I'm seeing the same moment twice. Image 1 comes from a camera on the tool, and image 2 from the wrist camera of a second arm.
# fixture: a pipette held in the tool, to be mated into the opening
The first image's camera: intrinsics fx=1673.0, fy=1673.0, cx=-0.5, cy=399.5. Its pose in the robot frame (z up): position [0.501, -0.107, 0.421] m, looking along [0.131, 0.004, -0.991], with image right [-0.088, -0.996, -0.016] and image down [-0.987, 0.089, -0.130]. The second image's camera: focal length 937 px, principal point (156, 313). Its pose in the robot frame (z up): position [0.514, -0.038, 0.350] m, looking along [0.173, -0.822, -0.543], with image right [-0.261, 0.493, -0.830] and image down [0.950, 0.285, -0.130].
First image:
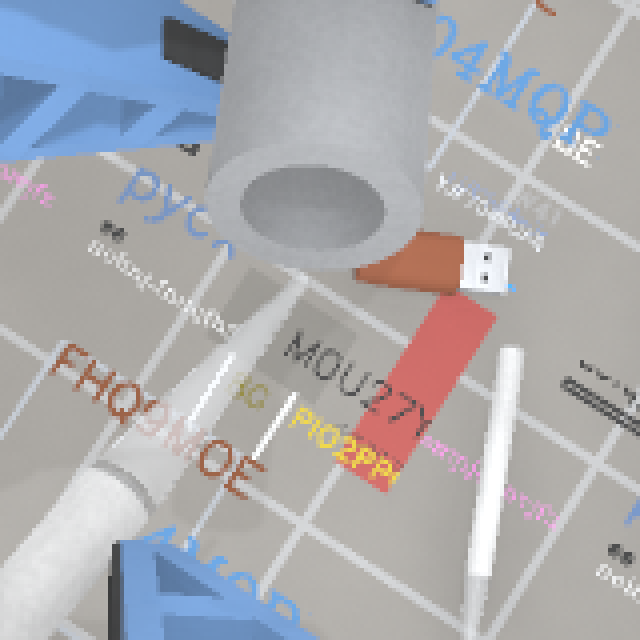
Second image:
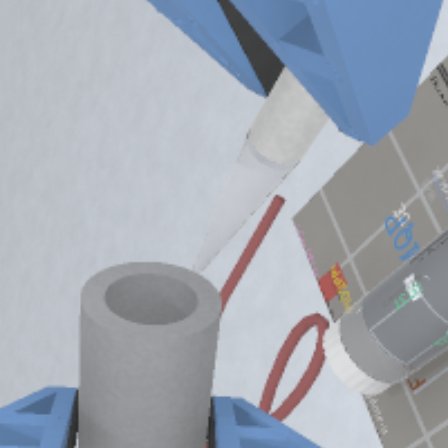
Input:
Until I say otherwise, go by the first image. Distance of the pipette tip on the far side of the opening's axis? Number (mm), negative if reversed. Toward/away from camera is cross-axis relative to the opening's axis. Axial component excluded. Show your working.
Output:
The first image: tip at (303, 279), opening at (312, 209)
The second image: tip at (197, 269), opening at (151, 298)
Let g be the gap along the axis, d the offset away from the first image's camera, and s the offset to the right in the first image
s ≈ -0.1 mm
In the first image it looks 5.8 mm out along the axis: 0.81 g + 0.59 d = 5.8
In the second image it looks 5.5 mm across the axis (right is positive): 0.83 d - 0.56 s = 5.5
Solving: g = 2.4 mm, d = 6.6 mm
=> 6.6

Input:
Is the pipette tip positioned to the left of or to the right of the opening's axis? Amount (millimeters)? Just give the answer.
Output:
Left, 0.1 mm

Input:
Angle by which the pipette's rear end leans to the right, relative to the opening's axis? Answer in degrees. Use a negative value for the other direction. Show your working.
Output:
Tip at (303, 279)
30 mm back along its center line: (81, 536)
If it were straight, that would be at (265, 610)
The difference has a component of 192.0 px to the left
At about 13.25 px/mm, that's 192.0 / 13.25 = 14.5 mm
Its rear end leans asin(14.5 / 30) = 29° that way, so its tip points to the right
=> -29
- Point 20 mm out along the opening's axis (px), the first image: (288, 424)
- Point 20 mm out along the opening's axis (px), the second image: (161, 147)
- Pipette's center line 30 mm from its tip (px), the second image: (295, 111)
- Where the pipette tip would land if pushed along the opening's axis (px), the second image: (195, 285)
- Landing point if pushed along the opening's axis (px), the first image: (305, 255)
